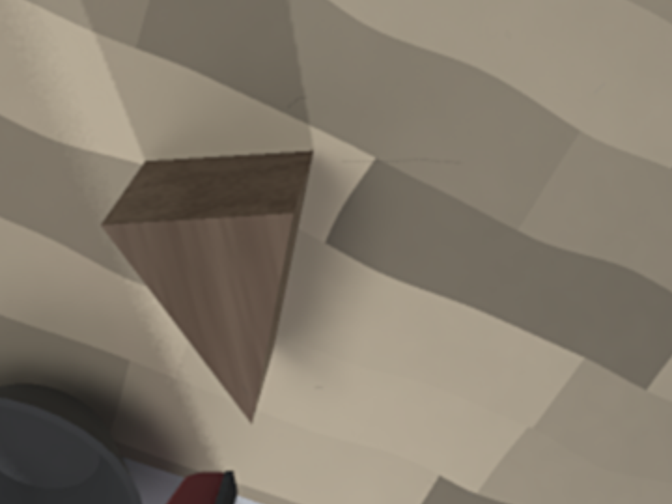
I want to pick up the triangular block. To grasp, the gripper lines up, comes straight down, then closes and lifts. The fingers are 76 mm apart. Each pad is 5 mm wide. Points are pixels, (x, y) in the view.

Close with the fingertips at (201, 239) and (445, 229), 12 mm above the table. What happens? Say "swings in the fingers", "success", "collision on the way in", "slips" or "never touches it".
collision on the way in
